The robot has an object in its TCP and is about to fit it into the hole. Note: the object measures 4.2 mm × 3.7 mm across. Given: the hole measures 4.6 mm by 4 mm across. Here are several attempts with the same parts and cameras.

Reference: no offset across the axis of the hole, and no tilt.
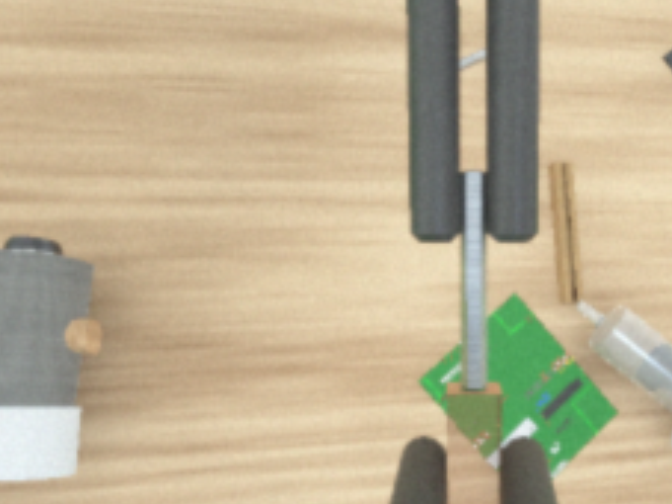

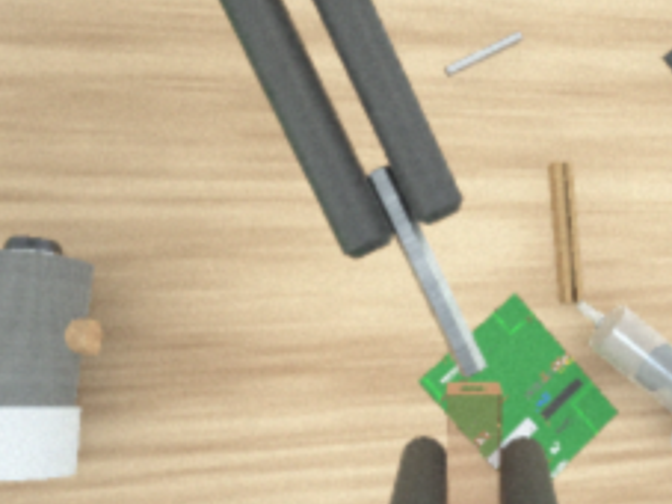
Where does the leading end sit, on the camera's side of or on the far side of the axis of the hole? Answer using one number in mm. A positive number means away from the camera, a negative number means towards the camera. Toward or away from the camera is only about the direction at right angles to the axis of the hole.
-3.5
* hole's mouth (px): (473, 388)
